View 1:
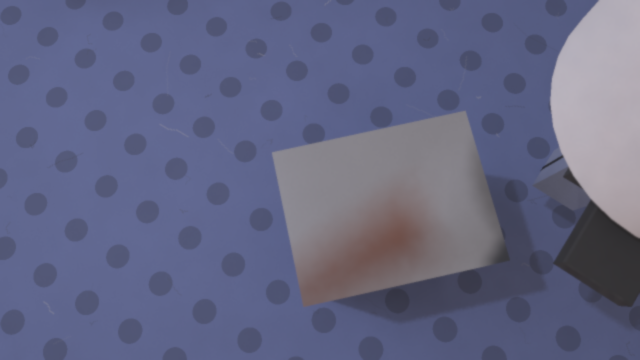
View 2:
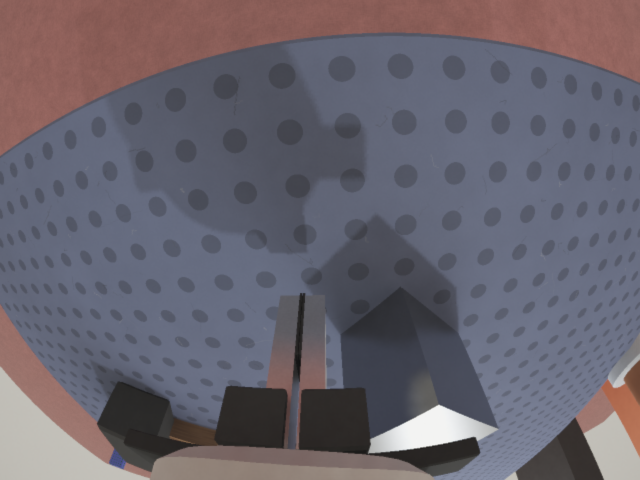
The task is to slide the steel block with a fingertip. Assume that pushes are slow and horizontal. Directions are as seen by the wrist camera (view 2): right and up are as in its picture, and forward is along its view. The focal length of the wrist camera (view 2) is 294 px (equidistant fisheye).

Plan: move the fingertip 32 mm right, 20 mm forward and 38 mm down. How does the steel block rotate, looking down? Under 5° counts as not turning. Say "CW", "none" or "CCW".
CCW

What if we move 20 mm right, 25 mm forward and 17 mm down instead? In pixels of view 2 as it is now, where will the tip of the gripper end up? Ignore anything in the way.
[346, 328]

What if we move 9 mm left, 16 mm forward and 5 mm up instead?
[287, 290]

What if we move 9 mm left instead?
[283, 308]
